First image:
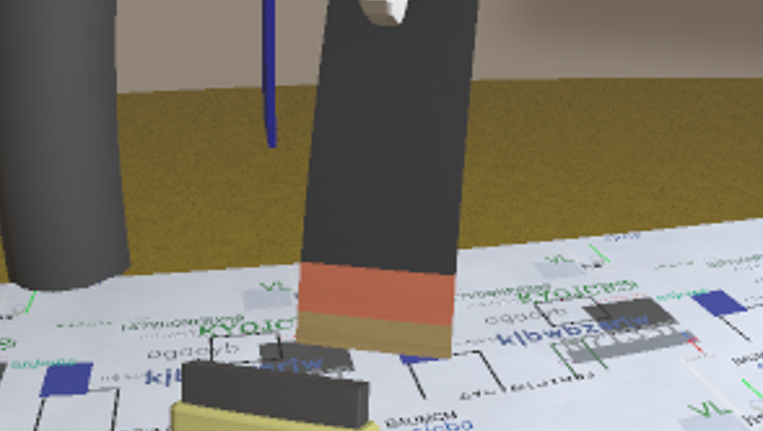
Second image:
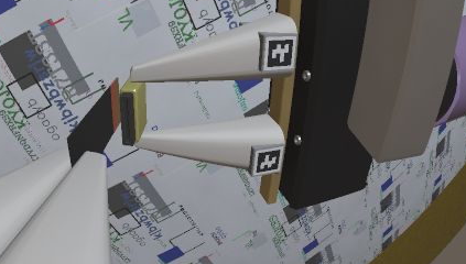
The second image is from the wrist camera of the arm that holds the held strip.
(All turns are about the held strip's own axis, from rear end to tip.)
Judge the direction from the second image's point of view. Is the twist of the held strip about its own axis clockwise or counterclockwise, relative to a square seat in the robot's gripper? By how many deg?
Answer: 3° counterclockwise

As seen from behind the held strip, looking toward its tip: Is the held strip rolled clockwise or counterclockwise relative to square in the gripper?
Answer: counterclockwise

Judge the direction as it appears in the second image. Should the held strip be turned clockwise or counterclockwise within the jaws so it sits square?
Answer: clockwise
